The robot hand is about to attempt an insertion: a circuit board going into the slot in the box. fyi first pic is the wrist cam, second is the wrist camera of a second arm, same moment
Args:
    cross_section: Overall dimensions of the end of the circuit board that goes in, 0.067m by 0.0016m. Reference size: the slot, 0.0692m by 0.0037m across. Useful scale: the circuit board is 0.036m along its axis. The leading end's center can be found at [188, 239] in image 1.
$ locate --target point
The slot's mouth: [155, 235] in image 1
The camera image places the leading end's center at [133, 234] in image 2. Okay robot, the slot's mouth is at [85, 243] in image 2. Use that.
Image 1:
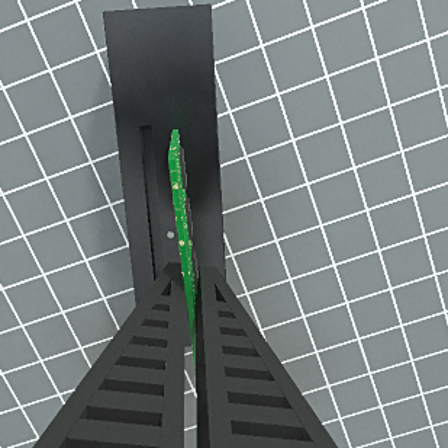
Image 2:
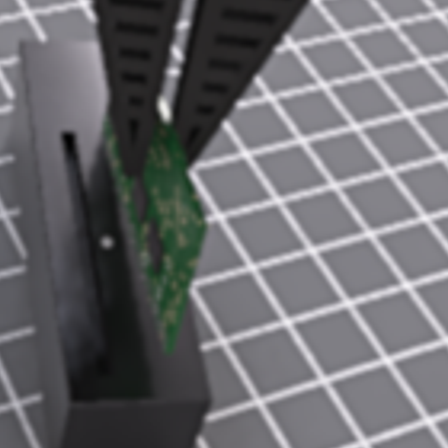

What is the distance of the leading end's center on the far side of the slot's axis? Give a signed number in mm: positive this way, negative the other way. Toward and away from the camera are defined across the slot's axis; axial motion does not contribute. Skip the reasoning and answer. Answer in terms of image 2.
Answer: +2.6
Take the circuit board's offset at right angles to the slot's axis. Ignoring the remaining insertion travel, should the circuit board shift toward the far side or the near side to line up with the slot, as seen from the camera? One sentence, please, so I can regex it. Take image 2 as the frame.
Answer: It should shift toward the near side.
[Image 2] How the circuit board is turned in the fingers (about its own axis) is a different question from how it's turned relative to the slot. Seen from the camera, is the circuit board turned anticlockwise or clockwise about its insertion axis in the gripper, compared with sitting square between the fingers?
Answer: Anticlockwise
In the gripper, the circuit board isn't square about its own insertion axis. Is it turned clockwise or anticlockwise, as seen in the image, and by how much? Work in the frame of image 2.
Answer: anticlockwise, 13°
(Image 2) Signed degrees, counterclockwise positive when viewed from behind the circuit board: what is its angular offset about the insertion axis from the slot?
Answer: +3
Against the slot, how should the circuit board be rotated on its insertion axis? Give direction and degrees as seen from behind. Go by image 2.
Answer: Clockwise 3°
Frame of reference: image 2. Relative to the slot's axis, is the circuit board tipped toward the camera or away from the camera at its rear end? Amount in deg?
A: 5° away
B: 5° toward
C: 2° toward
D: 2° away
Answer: A
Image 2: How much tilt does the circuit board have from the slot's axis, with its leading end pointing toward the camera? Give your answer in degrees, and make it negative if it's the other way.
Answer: +5
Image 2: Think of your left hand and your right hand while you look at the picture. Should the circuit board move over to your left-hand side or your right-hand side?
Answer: It should move over to the left-hand side.
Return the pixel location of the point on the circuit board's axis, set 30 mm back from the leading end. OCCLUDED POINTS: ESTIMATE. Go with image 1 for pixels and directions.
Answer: [189, 291]
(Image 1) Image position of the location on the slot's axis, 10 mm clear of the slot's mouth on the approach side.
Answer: [153, 252]
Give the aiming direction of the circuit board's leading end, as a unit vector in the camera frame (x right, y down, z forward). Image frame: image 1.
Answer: [-0.01, -0.16, 0.99]
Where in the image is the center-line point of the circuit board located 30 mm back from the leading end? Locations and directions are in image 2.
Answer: [156, 129]
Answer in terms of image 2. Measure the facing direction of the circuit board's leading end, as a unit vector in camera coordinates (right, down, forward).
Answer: [-0.10, 0.69, 0.72]
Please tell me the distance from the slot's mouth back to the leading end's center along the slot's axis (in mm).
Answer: 3.2 mm
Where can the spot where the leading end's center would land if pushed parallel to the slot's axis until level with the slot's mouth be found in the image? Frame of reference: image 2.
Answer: [131, 244]
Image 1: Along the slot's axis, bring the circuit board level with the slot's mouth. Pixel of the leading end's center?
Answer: [188, 234]
